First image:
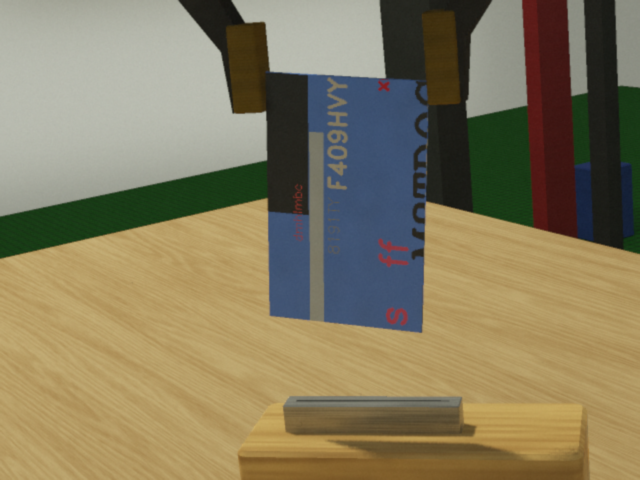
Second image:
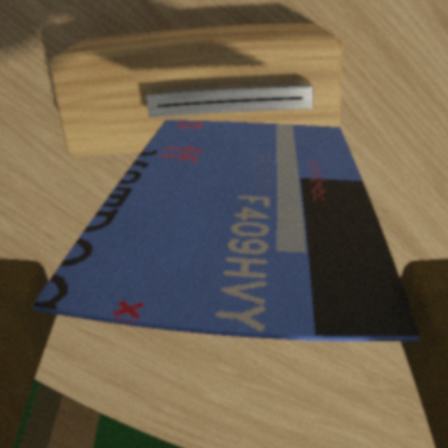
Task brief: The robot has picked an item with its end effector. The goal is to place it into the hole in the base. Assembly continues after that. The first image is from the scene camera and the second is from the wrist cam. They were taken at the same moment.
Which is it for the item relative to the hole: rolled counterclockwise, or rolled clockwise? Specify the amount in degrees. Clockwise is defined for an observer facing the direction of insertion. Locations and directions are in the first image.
Clockwise, 3°
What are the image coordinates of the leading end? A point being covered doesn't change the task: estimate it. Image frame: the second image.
[252, 123]
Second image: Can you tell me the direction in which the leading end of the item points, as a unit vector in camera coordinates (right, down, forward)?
[0.11, -0.44, 0.89]
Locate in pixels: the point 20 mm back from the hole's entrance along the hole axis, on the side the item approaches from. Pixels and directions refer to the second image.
[230, 119]
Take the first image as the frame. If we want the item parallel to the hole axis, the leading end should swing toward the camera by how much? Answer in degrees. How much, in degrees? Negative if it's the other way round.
4
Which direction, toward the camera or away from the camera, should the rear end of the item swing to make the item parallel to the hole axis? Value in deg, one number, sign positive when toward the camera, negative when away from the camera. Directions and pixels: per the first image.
-4
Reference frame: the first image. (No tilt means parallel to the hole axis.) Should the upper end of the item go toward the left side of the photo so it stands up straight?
Yes
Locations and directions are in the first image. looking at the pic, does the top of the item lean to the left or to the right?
right
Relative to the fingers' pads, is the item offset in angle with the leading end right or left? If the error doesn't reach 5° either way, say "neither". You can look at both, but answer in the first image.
Left
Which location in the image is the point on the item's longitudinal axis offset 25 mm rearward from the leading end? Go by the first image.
[345, 255]
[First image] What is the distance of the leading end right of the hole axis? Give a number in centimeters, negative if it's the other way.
-0.7
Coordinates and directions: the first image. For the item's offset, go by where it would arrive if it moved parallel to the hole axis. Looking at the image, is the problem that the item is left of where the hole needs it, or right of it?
It's left of it.
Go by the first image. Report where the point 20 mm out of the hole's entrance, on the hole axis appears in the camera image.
[366, 346]
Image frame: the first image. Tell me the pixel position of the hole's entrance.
[371, 400]
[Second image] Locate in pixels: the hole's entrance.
[230, 101]
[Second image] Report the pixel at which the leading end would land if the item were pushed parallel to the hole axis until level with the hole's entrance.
[247, 95]
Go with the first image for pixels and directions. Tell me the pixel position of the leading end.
[344, 324]
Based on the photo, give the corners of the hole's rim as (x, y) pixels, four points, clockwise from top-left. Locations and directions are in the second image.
[160, 104], [300, 96], [300, 99], [160, 107]
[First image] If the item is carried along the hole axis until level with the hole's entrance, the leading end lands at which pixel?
[352, 402]
